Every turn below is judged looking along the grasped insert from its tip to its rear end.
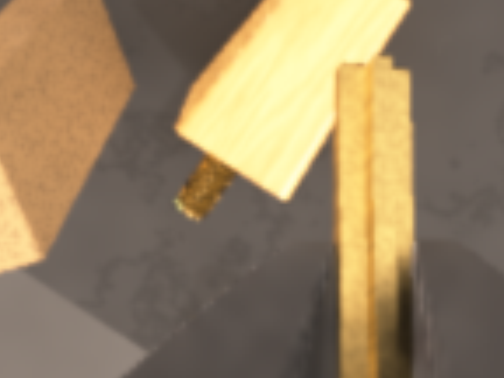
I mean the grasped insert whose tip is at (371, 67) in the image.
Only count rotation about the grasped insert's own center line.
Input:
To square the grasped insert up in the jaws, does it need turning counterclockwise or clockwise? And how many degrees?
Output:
clockwise, 17°
